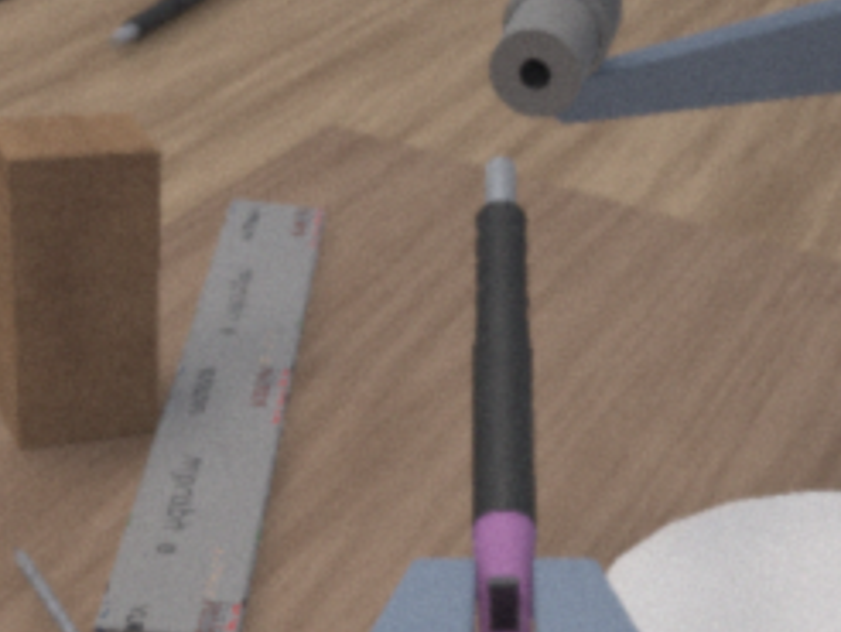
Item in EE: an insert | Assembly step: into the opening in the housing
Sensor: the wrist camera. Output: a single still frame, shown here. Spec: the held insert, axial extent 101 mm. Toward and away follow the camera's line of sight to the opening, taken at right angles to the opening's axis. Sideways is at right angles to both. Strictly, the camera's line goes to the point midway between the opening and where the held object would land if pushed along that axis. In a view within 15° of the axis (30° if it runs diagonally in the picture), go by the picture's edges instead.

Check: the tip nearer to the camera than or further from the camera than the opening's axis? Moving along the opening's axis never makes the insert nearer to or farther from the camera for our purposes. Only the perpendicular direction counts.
Further
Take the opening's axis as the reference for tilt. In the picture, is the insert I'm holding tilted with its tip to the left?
Yes
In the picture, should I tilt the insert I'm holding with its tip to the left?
No
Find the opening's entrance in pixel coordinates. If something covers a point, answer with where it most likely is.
[534, 74]
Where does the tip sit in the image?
[500, 168]
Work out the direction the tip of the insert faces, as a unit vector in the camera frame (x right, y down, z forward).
[0.01, -0.75, 0.66]
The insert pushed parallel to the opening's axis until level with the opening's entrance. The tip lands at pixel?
[528, 111]
